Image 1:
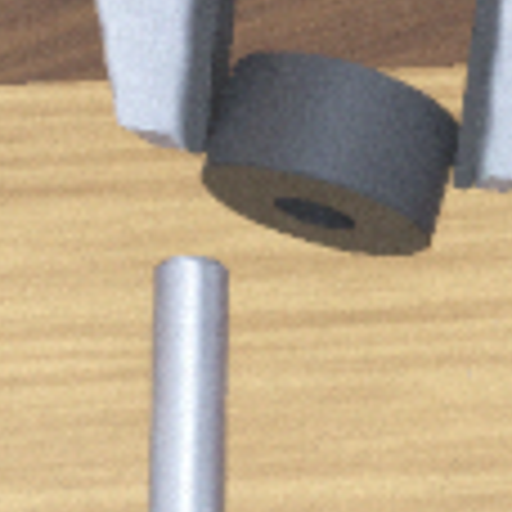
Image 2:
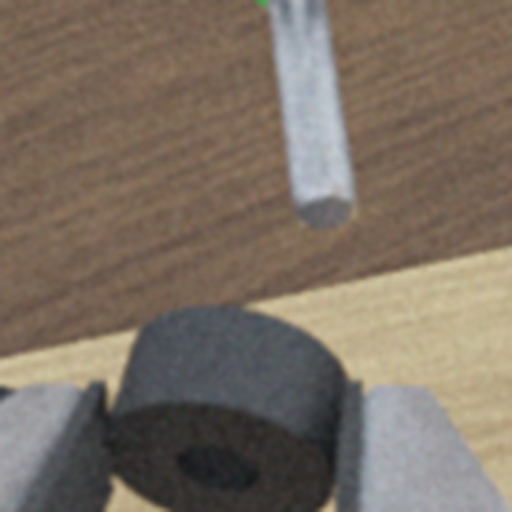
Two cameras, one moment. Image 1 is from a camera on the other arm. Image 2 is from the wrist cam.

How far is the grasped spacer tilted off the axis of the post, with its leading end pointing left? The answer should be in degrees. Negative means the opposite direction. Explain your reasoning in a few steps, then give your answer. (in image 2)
Leading end at (241, 373)
10 mm back along its center line: (218, 464)
If it were straight, that would be at (248, 464)
The difference has a component of 29.8 px left
At about 11.15 px/mm, that's 29.8 / 11.15 = 2.7 mm
Its rear end leans asin(2.7 / 10) = 16° that way, so its leading end points right
So: -16

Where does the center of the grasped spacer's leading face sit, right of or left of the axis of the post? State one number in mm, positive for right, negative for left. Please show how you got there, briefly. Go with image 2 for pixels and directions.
Leading end at (241, 373), post at (326, 212)
Gap along the axis ≈ 8.0 mm
Pushed straight on, it lands at (235, 306)
Its miss has a component of 100.4 px left
Scale that way ≈ 10.52 px/mm
Offset = 100.4 / 10.52 = 9.5 mm
So: -9.5

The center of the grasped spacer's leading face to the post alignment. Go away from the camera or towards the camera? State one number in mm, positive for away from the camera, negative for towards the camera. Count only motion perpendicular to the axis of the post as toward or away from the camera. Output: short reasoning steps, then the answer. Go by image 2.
Image 2: leading end at (241, 373), post at (326, 212)
Image 1: leading end at (314, 213), post at (191, 263)
Let g be the gap along the axis, d the offset away from image 2's camera, and s the offset to the right in image 2
s ≈ -9.5 mm
In image 2 it looks 13.8 mm out along the axis: 0.75 g + 0.66 d + 0.03 s = 13.8
In image 1 it looks 4.7 mm out along the axis: 0.96 g - 0.26 d - 0.03 s = 4.7
Solving: g = 7.9 mm, d = 12.3 mm
So: -12.3

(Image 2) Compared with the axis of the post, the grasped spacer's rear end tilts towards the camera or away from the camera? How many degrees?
towards, 1°

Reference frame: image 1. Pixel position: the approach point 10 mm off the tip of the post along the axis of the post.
(194, 146)

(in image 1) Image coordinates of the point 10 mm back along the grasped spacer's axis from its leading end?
(345, 110)

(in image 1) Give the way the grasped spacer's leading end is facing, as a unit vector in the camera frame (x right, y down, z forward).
[-0.27, 0.95, -0.17]

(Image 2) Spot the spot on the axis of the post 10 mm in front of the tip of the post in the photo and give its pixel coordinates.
(338, 298)

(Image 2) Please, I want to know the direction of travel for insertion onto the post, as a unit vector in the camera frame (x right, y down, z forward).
[-0.13, -0.75, 0.64]

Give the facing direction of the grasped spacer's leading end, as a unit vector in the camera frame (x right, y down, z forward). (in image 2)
[0.14, -0.75, 0.65]

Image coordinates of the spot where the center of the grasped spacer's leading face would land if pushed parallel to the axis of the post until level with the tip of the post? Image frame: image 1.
(314, 301)

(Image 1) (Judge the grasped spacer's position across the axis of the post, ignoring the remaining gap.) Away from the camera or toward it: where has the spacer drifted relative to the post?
Away from it

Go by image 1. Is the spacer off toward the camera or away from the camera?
away from the camera

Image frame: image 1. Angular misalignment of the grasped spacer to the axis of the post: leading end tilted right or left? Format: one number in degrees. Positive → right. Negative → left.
-15
